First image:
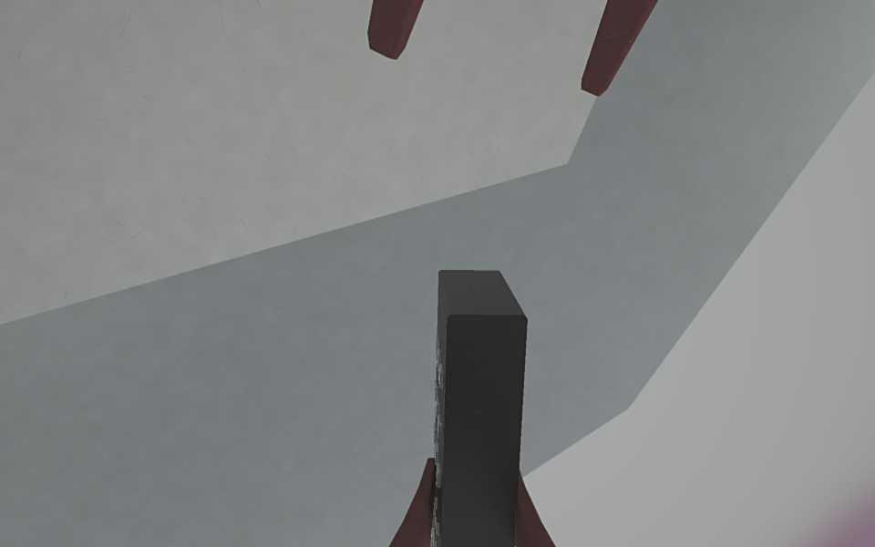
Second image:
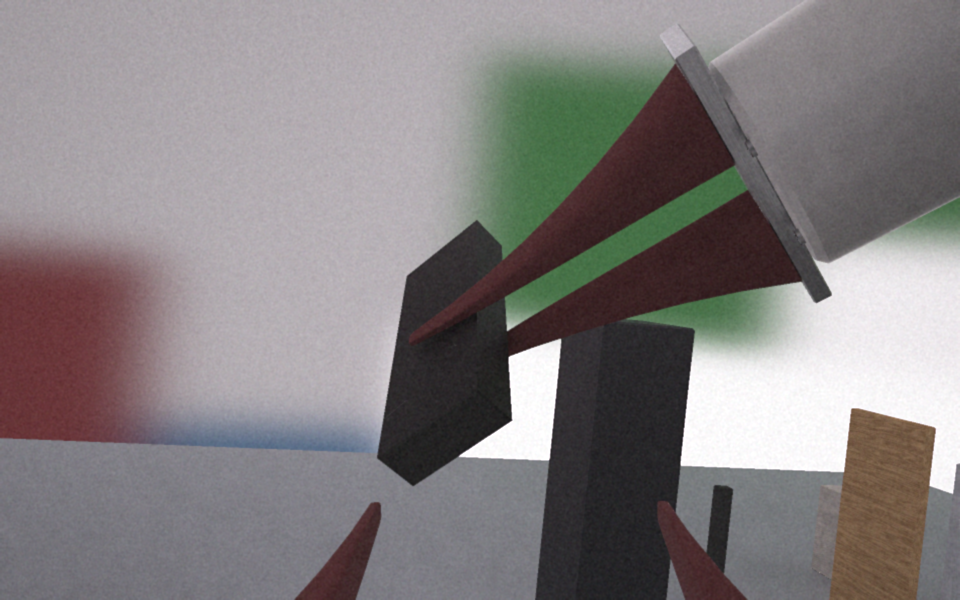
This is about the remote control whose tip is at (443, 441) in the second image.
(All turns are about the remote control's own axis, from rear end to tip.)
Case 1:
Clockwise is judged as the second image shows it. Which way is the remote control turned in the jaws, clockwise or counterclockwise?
Counterclockwise
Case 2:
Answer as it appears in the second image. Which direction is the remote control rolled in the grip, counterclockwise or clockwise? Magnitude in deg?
Counterclockwise, 5°
